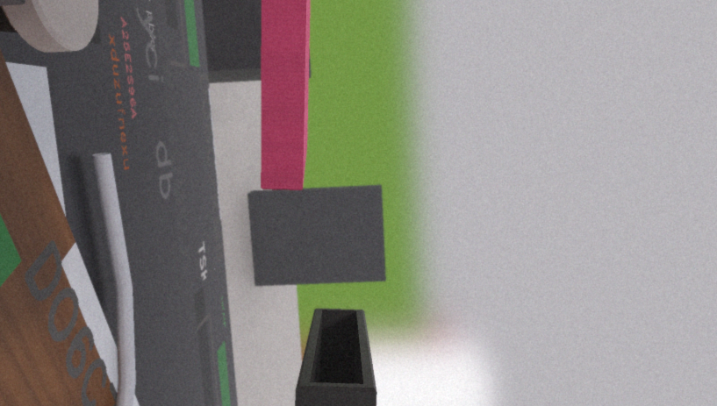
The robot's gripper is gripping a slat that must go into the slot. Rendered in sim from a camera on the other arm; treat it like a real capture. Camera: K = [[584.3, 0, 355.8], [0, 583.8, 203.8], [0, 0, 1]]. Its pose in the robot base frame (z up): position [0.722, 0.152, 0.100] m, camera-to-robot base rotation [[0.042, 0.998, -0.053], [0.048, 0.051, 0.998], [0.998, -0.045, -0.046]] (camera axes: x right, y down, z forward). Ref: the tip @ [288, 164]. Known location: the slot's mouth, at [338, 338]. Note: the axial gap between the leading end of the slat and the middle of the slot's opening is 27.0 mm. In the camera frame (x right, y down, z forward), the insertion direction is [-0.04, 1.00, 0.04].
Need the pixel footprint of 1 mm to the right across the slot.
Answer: 6.4
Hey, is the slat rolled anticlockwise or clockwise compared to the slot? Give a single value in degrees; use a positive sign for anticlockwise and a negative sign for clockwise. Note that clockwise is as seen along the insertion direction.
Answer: +3.1
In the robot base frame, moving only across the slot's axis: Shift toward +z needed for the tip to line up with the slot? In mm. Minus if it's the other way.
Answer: +8.6
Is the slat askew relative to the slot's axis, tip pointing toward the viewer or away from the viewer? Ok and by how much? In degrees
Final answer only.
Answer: Away, 11.0 deg
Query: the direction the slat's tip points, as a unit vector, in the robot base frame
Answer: [0.96, 0.27, -0.09]
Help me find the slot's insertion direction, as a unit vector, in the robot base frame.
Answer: [0.99, 0.08, -0.08]
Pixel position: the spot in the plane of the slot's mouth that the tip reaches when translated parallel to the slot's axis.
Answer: [283, 336]
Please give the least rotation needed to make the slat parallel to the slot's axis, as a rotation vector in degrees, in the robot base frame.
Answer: [-1, -1, -11]
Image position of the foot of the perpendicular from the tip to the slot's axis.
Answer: [344, 166]
